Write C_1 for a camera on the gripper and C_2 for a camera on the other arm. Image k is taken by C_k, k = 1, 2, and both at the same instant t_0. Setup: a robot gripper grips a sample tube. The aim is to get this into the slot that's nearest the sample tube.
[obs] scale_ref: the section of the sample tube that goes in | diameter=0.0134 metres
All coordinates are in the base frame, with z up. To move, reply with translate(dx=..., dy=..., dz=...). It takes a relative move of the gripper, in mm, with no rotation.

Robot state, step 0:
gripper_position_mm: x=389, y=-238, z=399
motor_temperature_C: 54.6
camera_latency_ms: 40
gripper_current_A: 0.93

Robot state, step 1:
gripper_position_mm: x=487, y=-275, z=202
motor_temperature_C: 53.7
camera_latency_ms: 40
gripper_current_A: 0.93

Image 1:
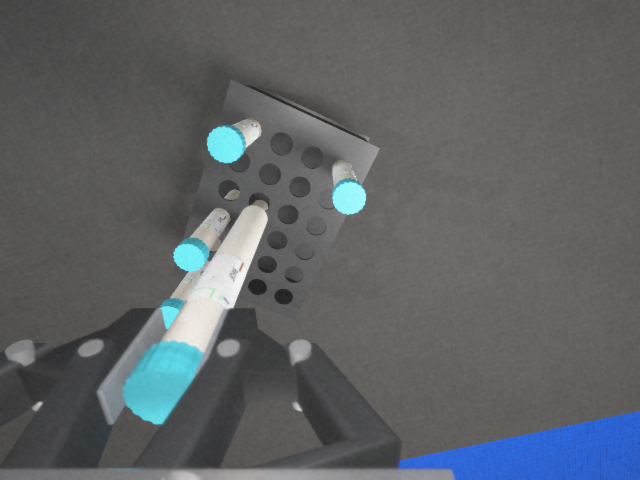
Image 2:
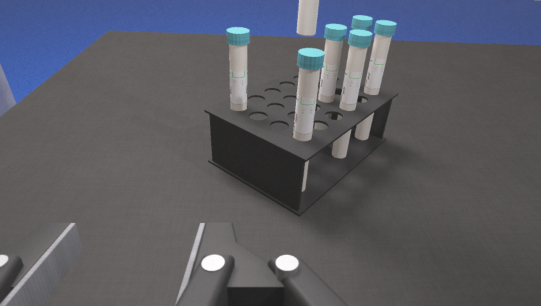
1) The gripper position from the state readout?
x=487, y=-275, z=202
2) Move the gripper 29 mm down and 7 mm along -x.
translate(dx=-7, dy=0, dz=-29)
